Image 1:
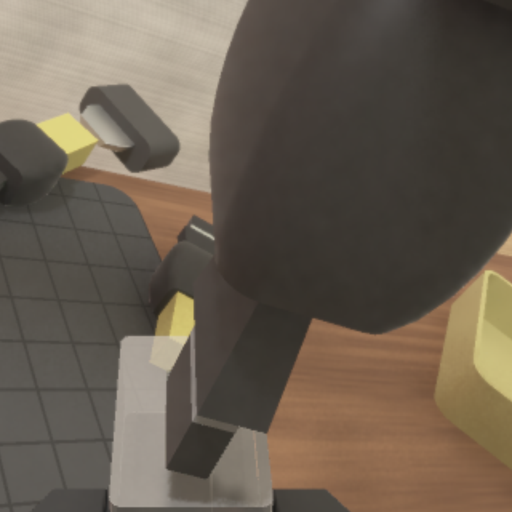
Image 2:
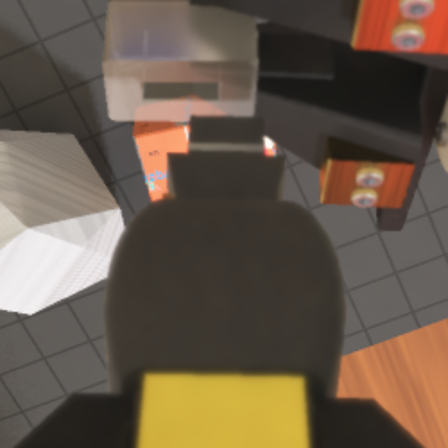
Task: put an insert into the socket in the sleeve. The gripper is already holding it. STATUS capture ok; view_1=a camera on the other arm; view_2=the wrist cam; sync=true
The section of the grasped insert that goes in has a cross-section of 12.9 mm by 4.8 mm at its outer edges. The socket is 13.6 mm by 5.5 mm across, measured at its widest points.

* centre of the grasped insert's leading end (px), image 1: (184, 429)
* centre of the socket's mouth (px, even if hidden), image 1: (189, 412)
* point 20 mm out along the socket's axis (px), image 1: (191, 292)
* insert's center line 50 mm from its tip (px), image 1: (390, 57)
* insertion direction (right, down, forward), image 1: [0.00, 0.85, 0.53]
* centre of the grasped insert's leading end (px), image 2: (226, 126)
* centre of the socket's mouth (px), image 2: (180, 92)
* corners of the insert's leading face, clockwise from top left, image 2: (191, 115), (261, 116), (260, 137), (191, 136)
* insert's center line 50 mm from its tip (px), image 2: (223, 348)
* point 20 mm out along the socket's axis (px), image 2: (178, 190)
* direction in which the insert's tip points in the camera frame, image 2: [0.00, -0.52, 0.86]
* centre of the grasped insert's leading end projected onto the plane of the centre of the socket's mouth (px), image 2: (226, 95)
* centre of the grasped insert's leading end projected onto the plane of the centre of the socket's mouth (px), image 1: (184, 467)

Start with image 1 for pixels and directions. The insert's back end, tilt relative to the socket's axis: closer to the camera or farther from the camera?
farther

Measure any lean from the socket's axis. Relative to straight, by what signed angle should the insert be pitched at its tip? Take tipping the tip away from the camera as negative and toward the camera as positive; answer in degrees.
-2°

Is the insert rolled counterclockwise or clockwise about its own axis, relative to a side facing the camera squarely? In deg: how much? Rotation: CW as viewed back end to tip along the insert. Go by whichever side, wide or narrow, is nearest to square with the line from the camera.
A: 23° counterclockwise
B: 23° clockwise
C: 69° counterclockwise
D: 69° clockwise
A

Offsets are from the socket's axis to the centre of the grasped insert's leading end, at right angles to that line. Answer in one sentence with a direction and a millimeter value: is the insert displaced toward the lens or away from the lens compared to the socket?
It is displaced 8.1 mm toward the lens.

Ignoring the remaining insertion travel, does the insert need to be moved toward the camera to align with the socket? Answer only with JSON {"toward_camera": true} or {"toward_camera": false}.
{"toward_camera": false}

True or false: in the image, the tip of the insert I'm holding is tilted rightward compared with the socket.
False
